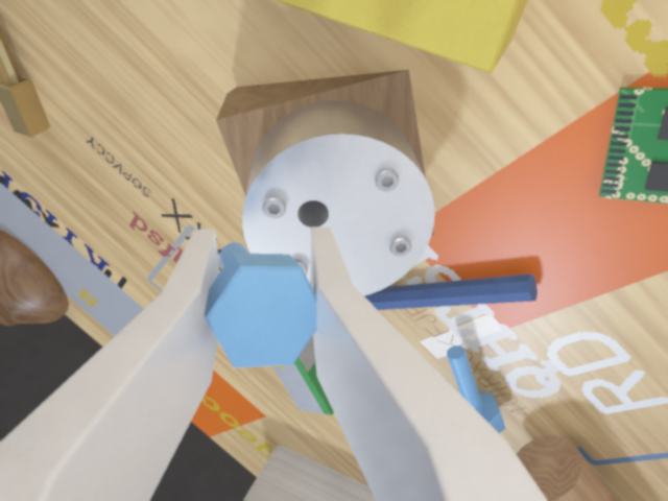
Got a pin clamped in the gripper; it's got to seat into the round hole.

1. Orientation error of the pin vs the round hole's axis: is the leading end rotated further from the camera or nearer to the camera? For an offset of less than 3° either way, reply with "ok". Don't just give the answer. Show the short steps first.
Leading end at (234, 256)
30 mm back along its center line: (254, 293)
If it were straight, that would be at (217, 340)
The difference has a component of 39.8 px nearer to the camera
At about 3.76 px/mm, that's 39.8 / 3.76 = 10.6 mm
Its rear end leans asin(10.6 / 30) = 21° that way, so its leading end points further from the camera
Final answer: further

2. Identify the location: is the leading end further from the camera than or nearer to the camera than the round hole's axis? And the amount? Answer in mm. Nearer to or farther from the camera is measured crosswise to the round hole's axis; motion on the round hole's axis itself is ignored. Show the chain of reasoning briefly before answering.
Leading end at (234, 256), round hole at (313, 214)
Gap along the axis ≈ 12.2 mm
Pushed straight in, it lands at (239, 230)
Its miss has a component of 22.9 px further from the camera
Scale that way ≈ 3.17 px/mm
Offset = 22.9 / 3.17 = 7.2 mm
Final answer: 7.2 mm further

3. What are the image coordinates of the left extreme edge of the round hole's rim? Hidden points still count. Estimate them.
(297, 212)

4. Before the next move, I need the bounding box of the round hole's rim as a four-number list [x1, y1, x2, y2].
[297, 200, 328, 227]

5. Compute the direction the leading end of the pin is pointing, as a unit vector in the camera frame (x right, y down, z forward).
[-0.32, -0.24, 0.92]

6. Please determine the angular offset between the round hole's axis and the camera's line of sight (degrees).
30

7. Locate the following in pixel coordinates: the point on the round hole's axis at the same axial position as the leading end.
(314, 238)

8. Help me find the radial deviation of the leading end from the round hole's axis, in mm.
20.7
